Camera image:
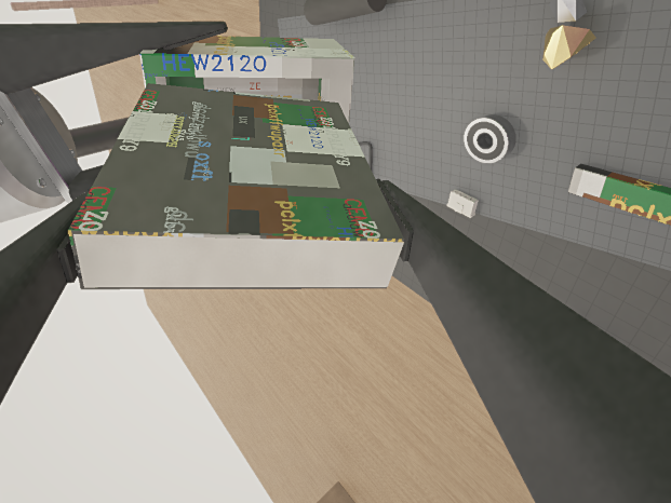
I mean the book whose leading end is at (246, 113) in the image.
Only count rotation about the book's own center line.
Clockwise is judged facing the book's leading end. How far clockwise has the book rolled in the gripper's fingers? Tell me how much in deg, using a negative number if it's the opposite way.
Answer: -6
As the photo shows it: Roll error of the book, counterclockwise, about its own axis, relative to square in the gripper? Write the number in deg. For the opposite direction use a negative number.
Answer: -6
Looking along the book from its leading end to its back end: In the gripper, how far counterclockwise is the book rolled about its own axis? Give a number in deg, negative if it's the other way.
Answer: 6
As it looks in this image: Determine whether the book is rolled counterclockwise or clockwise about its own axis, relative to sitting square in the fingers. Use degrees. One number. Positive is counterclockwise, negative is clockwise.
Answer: -6
